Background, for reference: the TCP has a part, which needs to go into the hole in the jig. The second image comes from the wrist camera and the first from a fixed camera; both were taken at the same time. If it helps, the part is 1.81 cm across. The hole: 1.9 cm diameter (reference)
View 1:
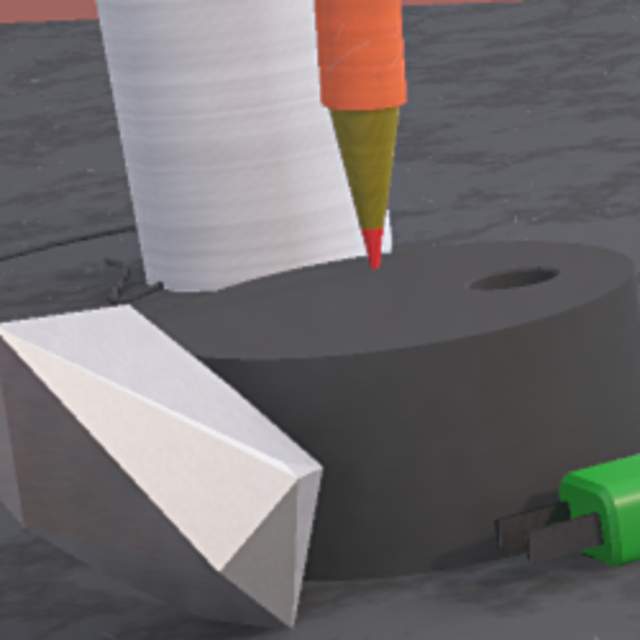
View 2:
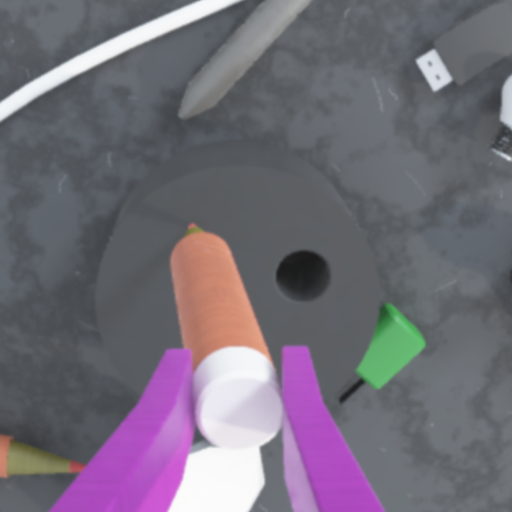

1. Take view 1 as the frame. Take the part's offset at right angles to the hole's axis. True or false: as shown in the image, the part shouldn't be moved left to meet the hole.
True

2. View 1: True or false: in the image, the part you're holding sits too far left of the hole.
True

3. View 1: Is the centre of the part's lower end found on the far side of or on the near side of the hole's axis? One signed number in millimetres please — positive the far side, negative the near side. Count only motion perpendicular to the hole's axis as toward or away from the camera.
31.2

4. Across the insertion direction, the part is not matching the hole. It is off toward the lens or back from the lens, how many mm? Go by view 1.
Back from the lens, 31.2 mm.

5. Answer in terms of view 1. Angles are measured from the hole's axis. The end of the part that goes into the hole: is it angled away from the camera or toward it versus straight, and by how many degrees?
Away from the camera, 2.3°

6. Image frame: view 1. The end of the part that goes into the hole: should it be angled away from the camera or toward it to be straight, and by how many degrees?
Toward the camera, 2.3°

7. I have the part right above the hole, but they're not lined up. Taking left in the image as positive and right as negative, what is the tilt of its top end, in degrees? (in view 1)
-5.1°
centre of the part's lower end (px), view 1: (374, 267)
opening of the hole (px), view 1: (512, 278)
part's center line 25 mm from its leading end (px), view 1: (367, 153)
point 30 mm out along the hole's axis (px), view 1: (491, 135)
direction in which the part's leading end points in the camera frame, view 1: [0.01, 0.94, 0.33]
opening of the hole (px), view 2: (302, 276)
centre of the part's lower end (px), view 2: (191, 226)
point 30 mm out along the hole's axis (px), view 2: (312, 309)
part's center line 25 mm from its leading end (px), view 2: (198, 250)
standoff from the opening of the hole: 0.2 mm
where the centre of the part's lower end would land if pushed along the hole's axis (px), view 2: (192, 226)
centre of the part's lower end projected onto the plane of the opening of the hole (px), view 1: (374, 268)

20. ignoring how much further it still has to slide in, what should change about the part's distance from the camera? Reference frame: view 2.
make it farther

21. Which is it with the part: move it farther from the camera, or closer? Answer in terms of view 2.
Move it farther from the camera, 23.3 mm.

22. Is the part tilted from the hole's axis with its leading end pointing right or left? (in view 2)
left
